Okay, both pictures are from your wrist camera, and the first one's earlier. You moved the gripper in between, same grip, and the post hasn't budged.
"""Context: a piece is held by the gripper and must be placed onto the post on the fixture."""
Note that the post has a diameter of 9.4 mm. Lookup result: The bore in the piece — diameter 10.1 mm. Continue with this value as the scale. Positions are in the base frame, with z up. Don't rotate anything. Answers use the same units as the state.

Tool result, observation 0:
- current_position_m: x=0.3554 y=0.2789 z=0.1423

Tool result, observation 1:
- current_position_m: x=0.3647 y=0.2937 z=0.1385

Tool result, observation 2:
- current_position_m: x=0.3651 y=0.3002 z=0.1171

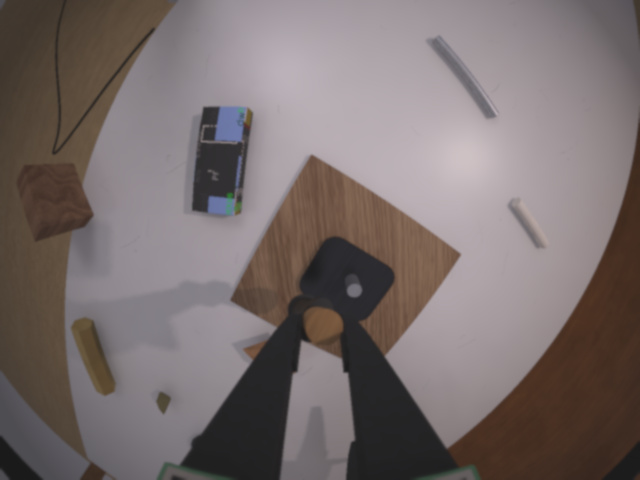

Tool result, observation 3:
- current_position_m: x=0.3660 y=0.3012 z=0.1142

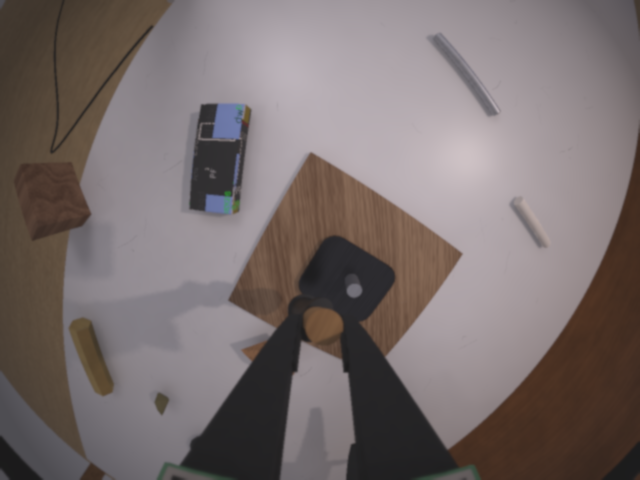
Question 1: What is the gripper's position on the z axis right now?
0.1142

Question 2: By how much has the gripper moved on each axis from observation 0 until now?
x=0.0106 y=0.0223 z=-0.0281
